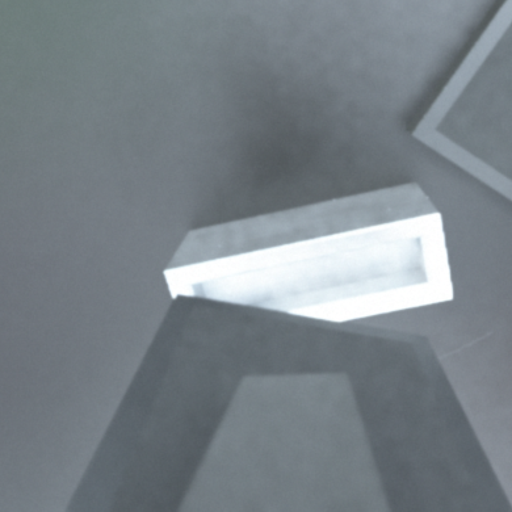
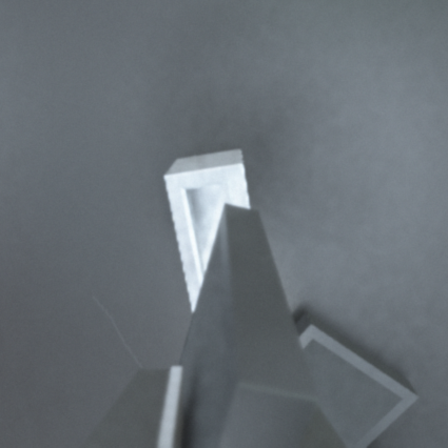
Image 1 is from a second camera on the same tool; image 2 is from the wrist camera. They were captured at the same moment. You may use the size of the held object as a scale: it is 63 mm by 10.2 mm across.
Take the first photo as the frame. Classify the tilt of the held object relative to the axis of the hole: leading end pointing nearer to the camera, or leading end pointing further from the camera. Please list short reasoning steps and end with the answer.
Leading end at [300, 332]
10 mm back along its center line: [300, 355]
If it were straight, that would be at [299, 356]
The difference has a component of 1.8 px nearer to the camera
At about 3.73 px/mm, that's 1.8 / 3.73 = 0.5 mm
Its tail end leans asin(0.5 / 10) = 3° that way, so its leading end points further from the camera
Answer: Further
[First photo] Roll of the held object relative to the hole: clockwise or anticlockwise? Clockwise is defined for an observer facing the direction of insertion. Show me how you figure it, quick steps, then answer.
Across its leading end, its midline runs from [174, 311] to [421, 353]
Matched to the hole, that would run from [178, 359] to [423, 305]
So it's rolled about 24° clockwise
Answer: Clockwise
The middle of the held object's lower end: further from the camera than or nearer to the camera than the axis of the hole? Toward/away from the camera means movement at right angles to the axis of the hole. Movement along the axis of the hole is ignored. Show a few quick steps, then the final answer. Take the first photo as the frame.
The first photo: leading end at [300, 332], hole at [309, 285]
The second photo: leading end at [213, 299], hole at [222, 276]
Let g be the gap along the axis, d the offset away from the first photo's camera, and s the offset to the right in the first photo
s ≈ -2.5 mm
In the first photo it looks 11.5 mm out along the axis: 0.46 g + 0.89 d + 0.02 s = 11.5
In the second photo it looks -2.2 mm across the axis (right is positive): -1.0 d - 0.01 s = -2.2
Solving: g = 20.8 mm, d = 2.2 mm
Answer: Further
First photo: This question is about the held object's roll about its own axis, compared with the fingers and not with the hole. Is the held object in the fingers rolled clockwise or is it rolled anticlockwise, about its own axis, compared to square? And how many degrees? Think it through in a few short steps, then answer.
Across its leading end, its midline runs from [174, 311] to [421, 353]
Square in the fingers, that would run from [173, 339] to [425, 326]
So it's rolled about 14° clockwise
Answer: Clockwise, 14 degrees
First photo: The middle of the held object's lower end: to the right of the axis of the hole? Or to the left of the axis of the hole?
Left
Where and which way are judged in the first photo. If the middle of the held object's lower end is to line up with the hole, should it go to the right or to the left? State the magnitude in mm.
Right, 2.5 mm
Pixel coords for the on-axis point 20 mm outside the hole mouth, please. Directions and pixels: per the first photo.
[310, 323]
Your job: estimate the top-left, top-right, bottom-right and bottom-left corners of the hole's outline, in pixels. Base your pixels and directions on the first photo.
[189, 286], [422, 238], [430, 285], [204, 330]
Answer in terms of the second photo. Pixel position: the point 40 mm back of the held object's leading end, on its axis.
[213, 401]
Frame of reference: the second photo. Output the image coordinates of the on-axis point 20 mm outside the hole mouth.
[220, 306]
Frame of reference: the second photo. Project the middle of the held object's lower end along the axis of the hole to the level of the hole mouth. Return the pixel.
[216, 269]
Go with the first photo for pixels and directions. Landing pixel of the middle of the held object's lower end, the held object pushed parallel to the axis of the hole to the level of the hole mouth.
[300, 292]
